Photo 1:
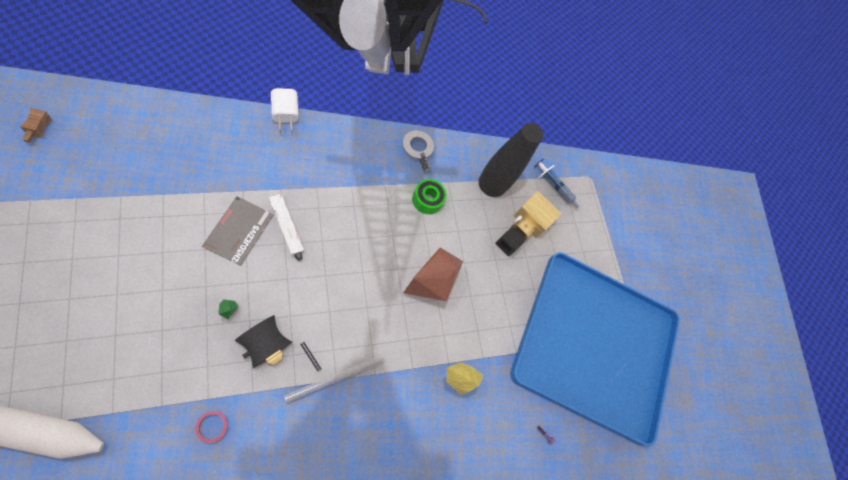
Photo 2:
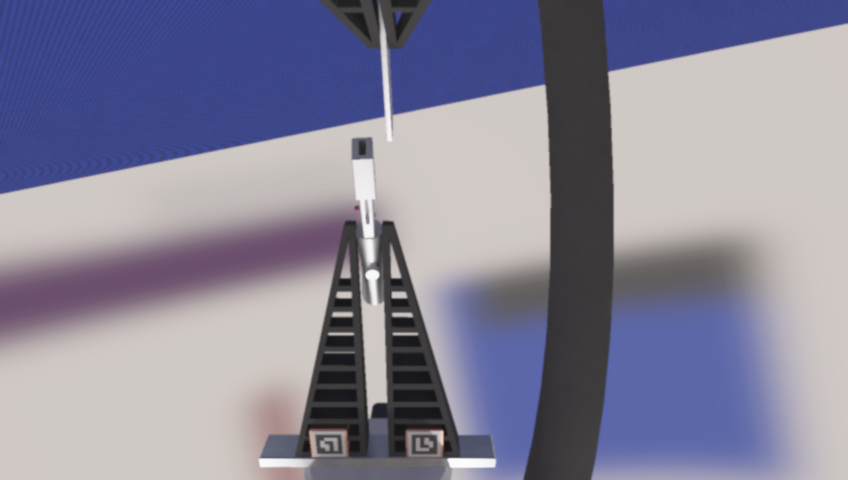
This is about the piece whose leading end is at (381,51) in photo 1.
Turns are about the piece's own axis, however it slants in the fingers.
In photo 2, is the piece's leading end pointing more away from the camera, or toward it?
toward
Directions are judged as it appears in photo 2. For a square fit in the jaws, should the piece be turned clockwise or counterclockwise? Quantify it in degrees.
clockwise, 6°
